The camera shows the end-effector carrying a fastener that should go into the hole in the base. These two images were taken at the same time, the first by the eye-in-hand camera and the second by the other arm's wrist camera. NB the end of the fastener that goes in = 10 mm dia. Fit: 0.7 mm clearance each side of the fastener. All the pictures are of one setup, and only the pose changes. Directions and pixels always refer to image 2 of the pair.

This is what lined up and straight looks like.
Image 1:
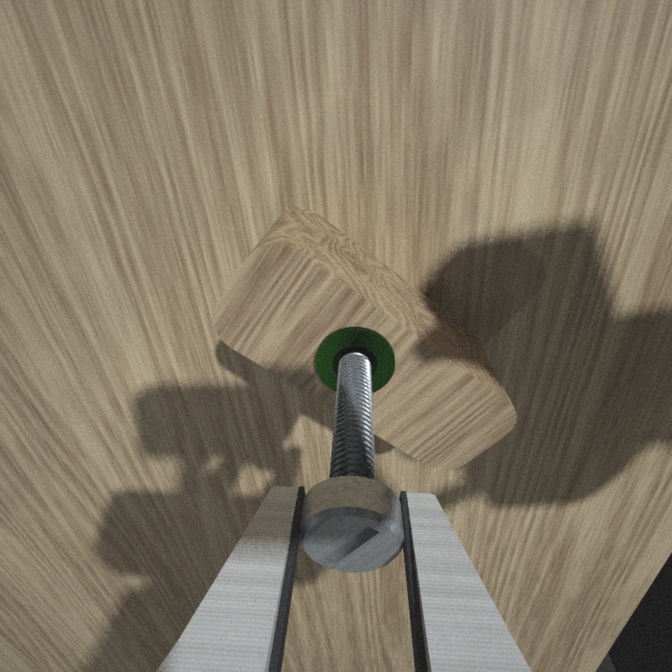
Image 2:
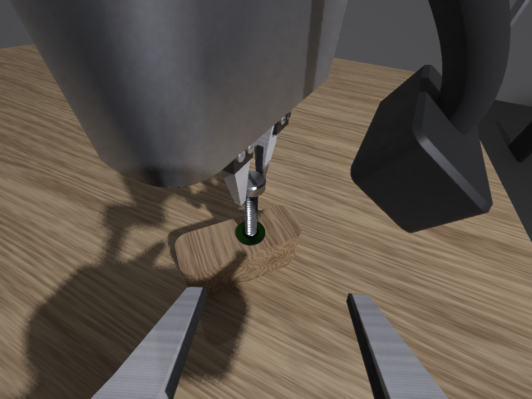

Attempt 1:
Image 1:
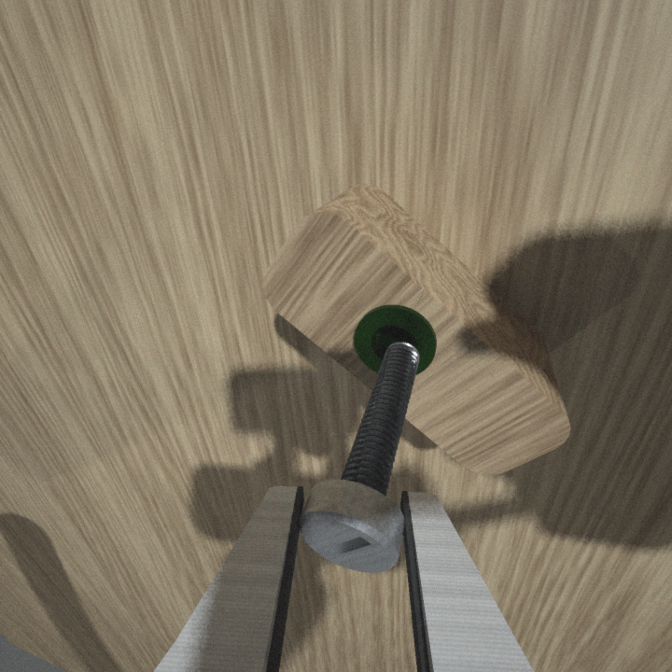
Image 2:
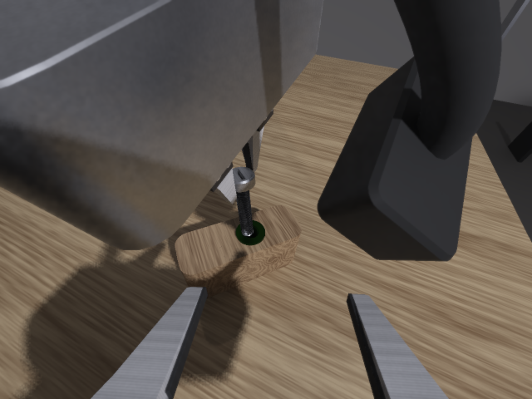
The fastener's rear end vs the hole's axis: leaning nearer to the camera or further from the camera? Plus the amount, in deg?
4° further
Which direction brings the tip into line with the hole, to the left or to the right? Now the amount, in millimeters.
3 mm right
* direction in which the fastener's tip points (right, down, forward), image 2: [0.03, 0.75, 0.66]

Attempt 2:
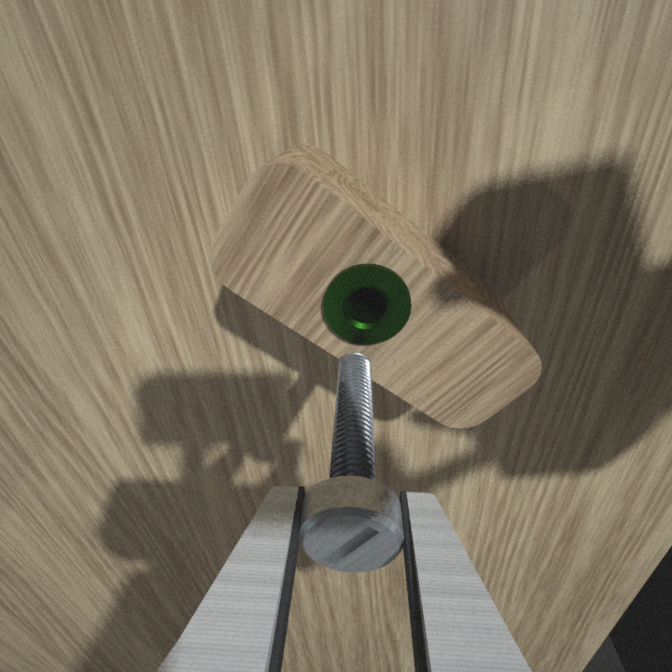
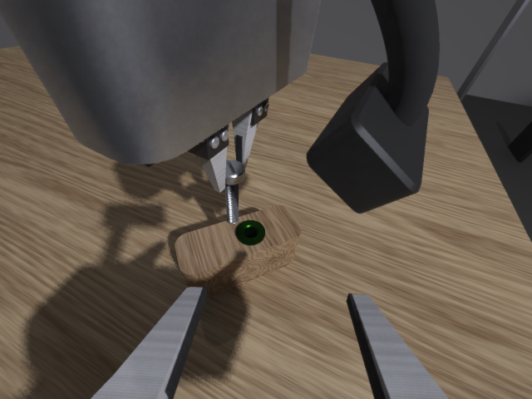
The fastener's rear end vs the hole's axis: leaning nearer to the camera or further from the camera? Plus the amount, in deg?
1° nearer
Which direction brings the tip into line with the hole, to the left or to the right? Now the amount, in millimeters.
15 mm right
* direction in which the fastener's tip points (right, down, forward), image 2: [-0.09, 0.68, 0.72]

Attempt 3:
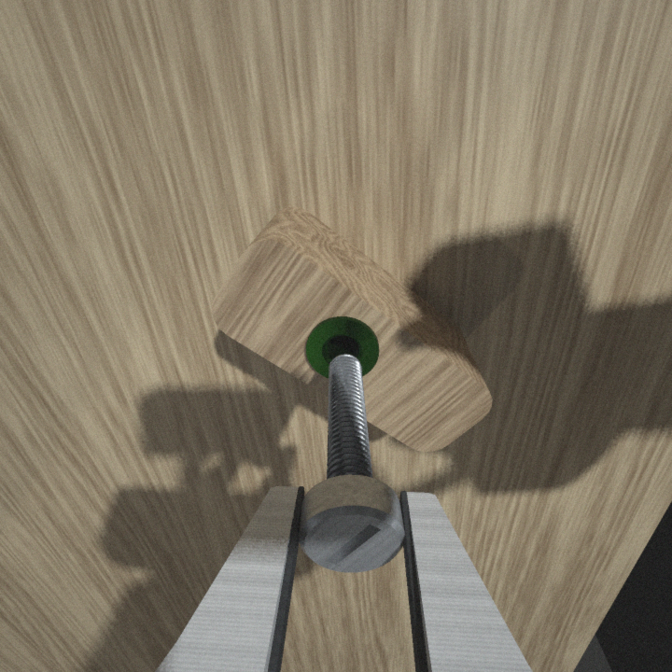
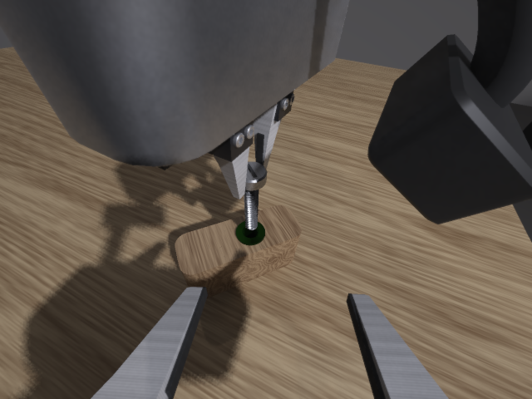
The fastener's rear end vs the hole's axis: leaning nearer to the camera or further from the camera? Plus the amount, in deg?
3° nearer
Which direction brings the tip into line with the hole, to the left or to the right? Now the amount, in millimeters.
1 mm left
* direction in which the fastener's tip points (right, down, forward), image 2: [-0.05, 0.66, 0.75]

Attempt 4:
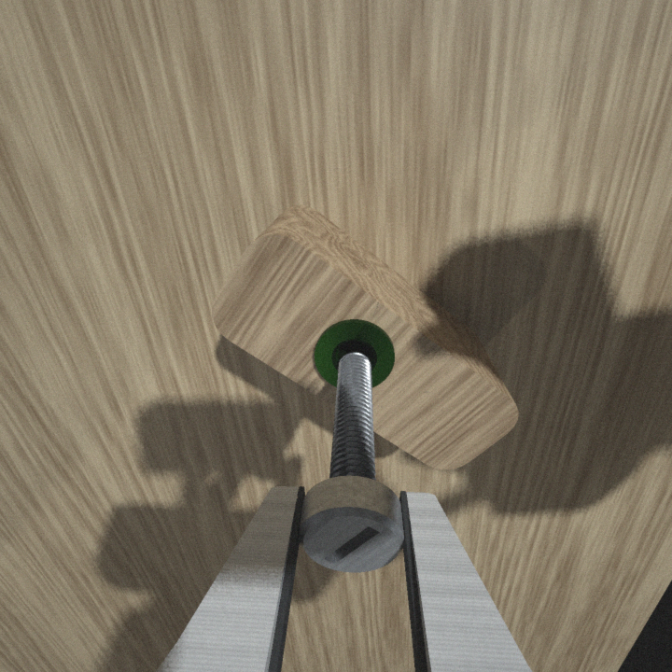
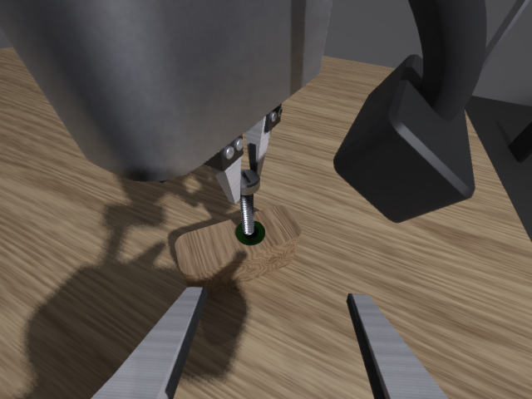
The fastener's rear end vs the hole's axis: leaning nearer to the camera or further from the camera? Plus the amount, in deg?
1° further
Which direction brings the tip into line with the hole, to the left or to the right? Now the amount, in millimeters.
2 mm right
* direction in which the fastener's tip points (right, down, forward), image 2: [-0.03, 0.71, 0.71]
